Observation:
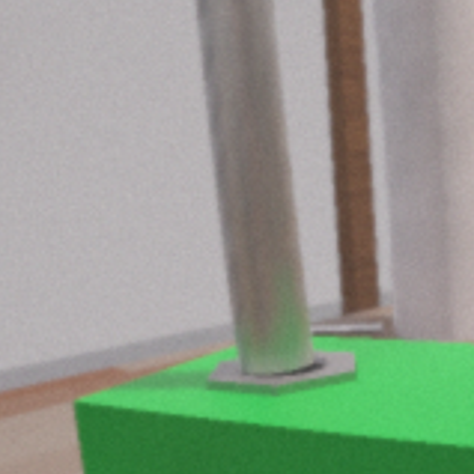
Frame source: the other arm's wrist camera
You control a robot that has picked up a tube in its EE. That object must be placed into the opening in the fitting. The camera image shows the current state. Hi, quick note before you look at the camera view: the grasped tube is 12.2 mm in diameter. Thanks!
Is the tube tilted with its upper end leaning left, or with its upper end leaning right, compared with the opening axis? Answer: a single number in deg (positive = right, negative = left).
-3

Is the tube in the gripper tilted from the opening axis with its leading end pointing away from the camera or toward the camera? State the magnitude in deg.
1 deg toward

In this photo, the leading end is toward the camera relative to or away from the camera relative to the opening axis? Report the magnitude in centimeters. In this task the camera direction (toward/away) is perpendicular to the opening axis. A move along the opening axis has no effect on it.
Can't tell exactly from this view: somewhere between 0.7 cm toward and 0.3 cm away. A closer look or another angle would help.

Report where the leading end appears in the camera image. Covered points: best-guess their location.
(277, 364)

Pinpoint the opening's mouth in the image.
(283, 365)

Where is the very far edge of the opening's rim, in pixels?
(282, 357)

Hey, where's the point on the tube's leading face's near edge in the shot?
(277, 372)

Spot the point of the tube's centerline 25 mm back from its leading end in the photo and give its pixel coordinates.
(257, 209)

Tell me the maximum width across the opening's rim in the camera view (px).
83

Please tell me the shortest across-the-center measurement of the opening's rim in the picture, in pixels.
18

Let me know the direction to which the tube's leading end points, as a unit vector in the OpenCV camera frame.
[0.11, 0.98, 0.18]

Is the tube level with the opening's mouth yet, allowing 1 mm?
Yes

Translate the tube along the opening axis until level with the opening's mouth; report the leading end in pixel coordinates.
(277, 367)

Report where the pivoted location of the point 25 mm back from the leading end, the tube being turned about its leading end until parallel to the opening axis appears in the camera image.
(264, 208)
